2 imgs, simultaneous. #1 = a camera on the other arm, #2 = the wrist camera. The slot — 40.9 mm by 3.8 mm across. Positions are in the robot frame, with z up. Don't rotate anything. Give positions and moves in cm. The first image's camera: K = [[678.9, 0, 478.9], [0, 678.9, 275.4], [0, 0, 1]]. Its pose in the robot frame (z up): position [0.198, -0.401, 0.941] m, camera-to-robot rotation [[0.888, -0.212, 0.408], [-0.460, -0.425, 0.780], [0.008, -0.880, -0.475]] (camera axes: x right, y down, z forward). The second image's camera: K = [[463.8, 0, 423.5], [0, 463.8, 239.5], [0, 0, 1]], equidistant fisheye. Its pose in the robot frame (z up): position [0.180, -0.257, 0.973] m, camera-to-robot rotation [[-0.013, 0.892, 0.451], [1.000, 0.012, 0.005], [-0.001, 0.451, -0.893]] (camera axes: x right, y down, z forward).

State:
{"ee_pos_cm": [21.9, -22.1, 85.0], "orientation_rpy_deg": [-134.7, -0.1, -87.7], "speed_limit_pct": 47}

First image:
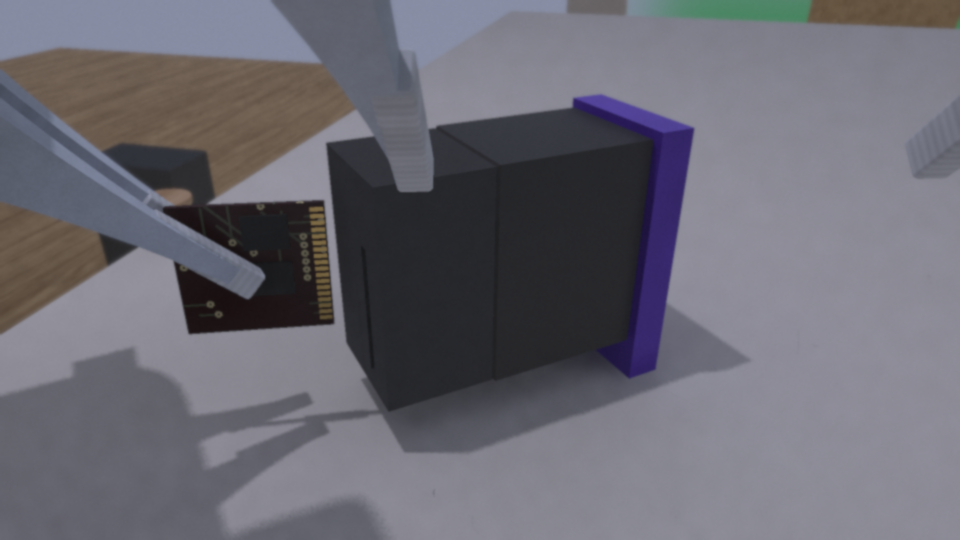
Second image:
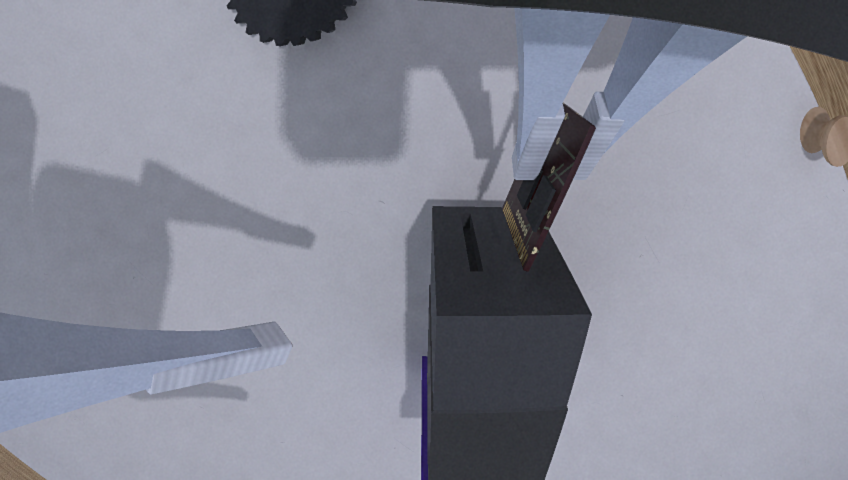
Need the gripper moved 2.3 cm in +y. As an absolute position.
[21.9, -19.8, 85.0]
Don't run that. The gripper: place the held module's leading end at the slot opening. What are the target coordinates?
[22.6, -23.2, 83.9]
